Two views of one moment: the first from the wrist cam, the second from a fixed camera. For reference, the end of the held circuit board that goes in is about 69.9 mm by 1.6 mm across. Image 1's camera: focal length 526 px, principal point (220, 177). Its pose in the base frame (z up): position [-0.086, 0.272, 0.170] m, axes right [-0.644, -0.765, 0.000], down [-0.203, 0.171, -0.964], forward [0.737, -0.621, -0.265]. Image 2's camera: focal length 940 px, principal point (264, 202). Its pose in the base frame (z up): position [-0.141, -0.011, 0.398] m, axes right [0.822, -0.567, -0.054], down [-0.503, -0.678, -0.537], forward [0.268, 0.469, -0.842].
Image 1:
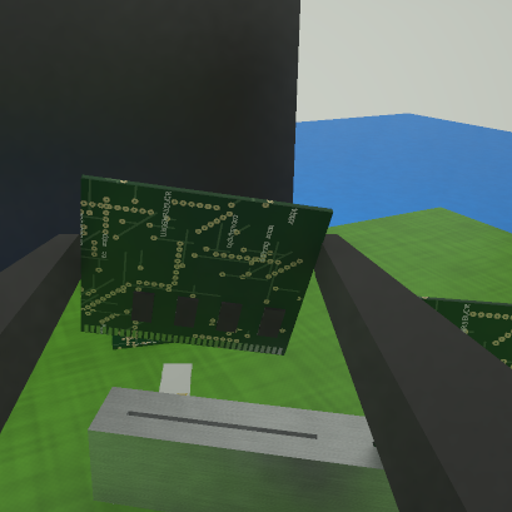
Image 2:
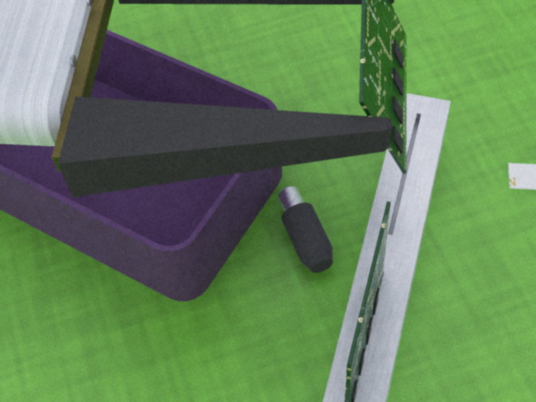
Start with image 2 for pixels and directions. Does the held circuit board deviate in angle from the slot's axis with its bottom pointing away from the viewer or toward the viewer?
away
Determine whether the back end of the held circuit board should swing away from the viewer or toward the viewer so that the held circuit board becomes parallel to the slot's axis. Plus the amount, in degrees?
away, 11°
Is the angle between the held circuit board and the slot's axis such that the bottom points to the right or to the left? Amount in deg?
right, 18°
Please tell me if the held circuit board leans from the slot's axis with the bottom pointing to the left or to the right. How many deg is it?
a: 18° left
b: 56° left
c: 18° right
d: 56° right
c
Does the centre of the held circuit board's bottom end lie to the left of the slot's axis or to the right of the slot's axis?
left
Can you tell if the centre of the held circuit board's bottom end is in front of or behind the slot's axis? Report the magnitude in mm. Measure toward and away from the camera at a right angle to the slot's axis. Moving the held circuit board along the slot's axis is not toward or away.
behind, 11.8 mm
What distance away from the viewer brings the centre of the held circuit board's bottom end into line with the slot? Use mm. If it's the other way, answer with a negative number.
-11.8
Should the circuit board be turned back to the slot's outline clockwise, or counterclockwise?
clockwise
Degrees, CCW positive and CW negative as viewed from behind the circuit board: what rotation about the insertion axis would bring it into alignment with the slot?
-10°
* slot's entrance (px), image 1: (219, 424)
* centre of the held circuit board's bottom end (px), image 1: (183, 342)
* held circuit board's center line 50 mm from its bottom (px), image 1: (202, 230)
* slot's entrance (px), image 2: (405, 171)
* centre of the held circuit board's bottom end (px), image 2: (404, 102)
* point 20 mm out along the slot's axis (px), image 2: (408, 146)
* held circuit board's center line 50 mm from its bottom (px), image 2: (372, 42)
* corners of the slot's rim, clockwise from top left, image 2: (416, 114), (421, 115), (393, 233), (388, 232)
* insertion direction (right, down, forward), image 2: [0.05, 0.54, 0.84]
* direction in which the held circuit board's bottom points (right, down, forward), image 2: [0.38, 0.39, 0.84]
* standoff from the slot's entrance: 36.1 mm
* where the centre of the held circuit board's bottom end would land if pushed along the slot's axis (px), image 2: (399, 150)
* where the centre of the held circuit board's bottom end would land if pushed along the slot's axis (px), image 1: (185, 430)
